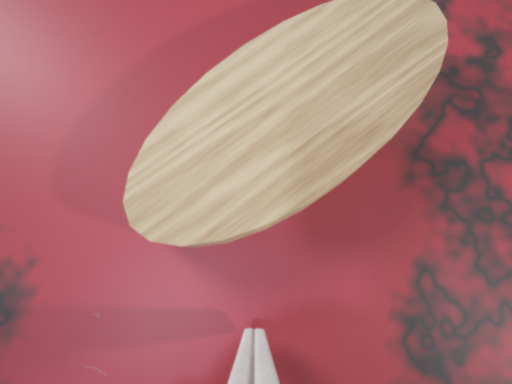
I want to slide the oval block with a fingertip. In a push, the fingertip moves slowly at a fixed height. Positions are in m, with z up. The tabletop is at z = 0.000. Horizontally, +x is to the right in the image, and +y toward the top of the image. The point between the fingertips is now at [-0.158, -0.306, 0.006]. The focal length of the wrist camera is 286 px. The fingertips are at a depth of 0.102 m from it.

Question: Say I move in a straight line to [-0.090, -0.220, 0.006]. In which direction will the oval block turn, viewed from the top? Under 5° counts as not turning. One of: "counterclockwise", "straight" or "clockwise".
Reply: straight
